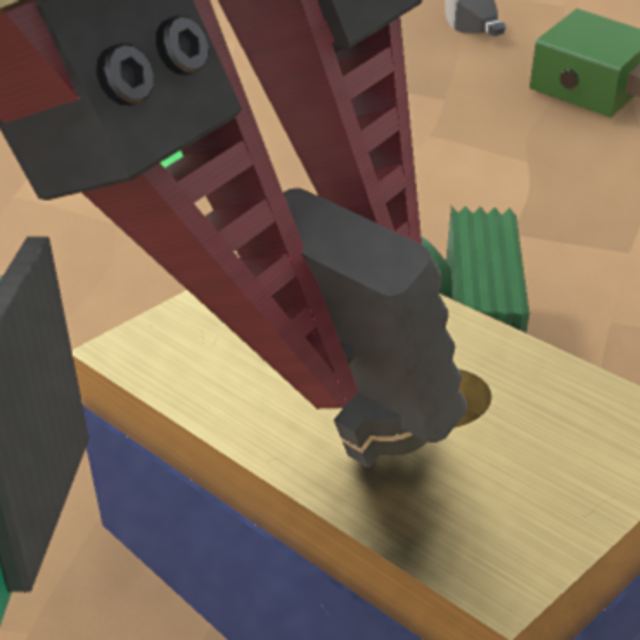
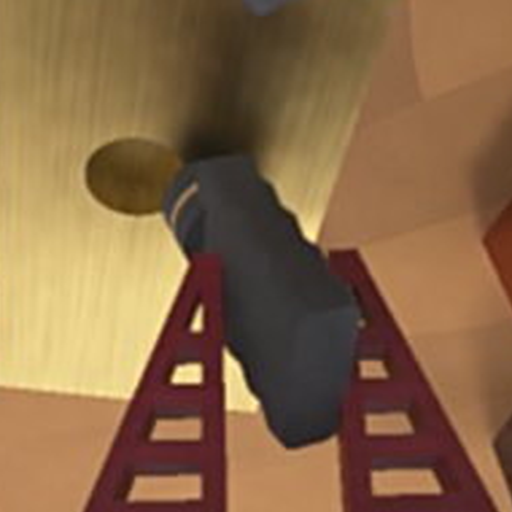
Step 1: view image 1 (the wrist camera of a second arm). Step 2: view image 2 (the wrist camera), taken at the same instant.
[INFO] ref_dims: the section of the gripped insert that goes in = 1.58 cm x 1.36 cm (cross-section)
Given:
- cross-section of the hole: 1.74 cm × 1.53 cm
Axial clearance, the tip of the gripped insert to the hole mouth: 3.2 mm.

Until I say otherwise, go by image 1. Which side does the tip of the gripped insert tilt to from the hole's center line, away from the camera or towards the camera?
away
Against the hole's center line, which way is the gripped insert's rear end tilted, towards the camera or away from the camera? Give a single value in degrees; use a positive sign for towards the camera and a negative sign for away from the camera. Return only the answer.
20
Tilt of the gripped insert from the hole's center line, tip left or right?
right
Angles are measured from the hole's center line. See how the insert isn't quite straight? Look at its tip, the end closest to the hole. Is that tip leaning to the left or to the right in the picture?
Right
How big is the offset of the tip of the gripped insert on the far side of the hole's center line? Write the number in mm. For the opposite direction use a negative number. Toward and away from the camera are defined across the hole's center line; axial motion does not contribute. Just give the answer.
-7.9
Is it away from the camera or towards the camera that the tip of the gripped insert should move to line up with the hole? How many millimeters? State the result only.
away, 7.9 mm
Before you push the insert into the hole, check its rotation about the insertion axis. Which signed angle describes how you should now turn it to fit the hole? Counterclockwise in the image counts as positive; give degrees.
-6°
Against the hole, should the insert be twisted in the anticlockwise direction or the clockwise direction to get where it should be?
clockwise
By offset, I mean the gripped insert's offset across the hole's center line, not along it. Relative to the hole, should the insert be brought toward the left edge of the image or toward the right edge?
It should be brought toward the right edge.
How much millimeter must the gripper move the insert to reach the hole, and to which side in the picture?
6.7 mm to the right
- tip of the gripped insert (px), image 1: x=396, y=416
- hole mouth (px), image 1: x=440, y=397
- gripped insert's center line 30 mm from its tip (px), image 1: x=356, y=288
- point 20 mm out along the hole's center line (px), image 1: x=435, y=282
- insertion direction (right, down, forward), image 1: [0.03, 0.78, 0.62]
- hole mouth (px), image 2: x=135, y=178
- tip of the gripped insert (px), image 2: x=205, y=197
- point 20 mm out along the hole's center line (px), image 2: x=124, y=276
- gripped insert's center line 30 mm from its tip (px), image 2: x=287, y=330
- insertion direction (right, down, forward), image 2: [-0.01, -0.66, 0.75]
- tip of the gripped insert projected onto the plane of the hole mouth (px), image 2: x=205, y=183
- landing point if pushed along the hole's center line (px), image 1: x=397, y=433
